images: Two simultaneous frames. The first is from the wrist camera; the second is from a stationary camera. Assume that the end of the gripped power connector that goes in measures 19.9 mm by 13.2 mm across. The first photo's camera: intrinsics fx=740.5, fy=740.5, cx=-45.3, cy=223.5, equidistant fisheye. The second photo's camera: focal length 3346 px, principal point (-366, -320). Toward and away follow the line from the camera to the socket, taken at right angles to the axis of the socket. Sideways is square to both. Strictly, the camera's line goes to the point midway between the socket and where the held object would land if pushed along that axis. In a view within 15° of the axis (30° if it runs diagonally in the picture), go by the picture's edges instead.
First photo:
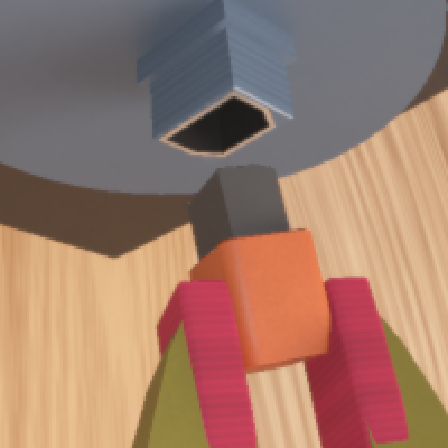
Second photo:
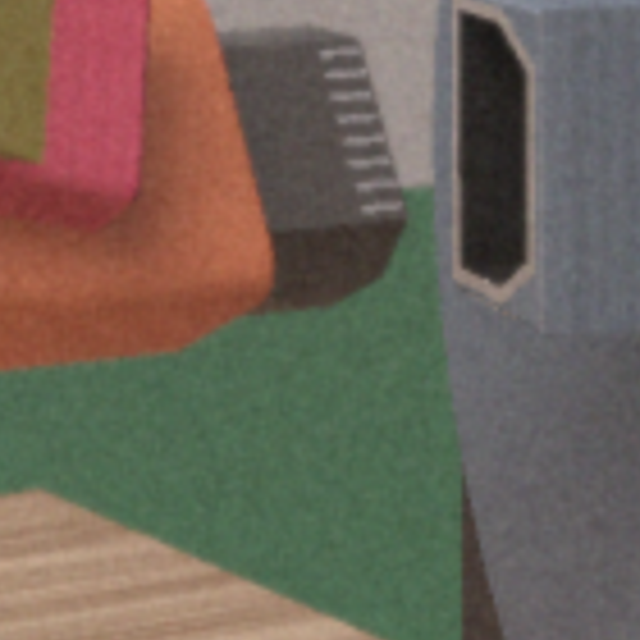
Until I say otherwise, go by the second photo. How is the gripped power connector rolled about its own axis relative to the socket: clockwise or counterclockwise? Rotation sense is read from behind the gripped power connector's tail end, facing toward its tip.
Counterclockwise
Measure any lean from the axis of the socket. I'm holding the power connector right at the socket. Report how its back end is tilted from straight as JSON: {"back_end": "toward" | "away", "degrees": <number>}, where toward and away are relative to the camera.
{"back_end": "toward", "degrees": 13}
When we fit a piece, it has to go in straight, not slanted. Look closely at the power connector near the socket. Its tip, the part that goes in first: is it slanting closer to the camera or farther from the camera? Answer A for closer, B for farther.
B
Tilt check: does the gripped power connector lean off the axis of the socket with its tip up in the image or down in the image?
Up
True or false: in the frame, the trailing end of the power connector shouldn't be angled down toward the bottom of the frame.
True
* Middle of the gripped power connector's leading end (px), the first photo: (231, 184)
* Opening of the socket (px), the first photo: (222, 129)
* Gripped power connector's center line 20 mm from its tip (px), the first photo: (254, 283)
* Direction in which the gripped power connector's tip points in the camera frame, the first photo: [-0.11, -0.94, 0.31]
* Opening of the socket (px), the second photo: (492, 152)
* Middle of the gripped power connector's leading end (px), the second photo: (341, 154)
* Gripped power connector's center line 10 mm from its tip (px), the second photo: (227, 164)
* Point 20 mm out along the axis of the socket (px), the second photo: (239, 161)
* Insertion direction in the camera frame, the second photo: [0.99, -0.01, 0.14]
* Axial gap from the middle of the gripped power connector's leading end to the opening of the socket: 12 mm
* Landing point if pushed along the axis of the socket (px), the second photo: (497, 149)
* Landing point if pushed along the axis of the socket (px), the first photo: (227, 130)
